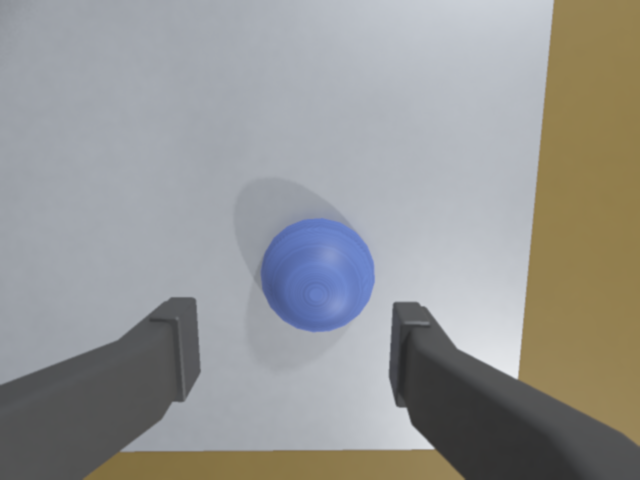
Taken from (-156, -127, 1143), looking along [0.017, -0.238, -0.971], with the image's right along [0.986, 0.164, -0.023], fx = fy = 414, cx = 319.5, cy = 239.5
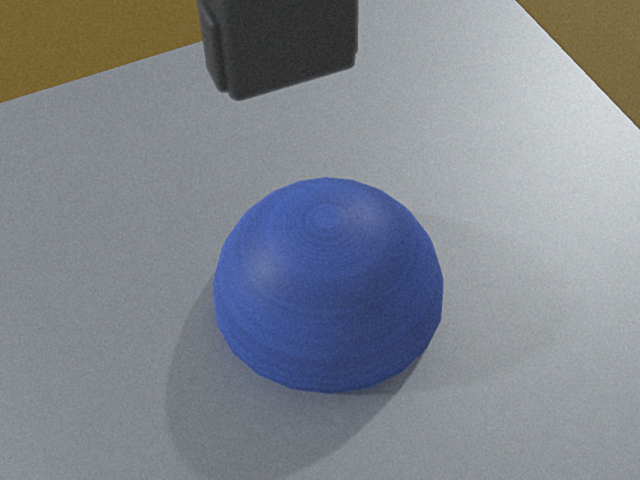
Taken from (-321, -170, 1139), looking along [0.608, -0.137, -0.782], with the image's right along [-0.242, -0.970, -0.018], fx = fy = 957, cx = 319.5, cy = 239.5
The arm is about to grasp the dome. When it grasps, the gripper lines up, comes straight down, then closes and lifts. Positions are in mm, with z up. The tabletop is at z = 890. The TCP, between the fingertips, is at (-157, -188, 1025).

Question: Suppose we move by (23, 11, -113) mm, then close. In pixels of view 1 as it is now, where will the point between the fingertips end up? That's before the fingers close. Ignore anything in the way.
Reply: (352, 234)

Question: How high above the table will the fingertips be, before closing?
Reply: 21 mm

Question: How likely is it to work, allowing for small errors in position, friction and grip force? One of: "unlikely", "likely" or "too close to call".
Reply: unlikely

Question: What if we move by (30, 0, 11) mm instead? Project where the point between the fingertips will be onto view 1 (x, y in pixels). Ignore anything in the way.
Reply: (392, 372)

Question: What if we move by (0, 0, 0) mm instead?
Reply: (293, 338)

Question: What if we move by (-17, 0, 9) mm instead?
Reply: (234, 343)

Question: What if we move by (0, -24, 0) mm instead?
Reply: (283, 404)

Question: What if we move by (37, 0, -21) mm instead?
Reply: (400, 328)

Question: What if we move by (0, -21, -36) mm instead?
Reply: (293, 343)

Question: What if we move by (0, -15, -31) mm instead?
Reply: (295, 335)

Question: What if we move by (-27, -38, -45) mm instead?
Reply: (228, 358)
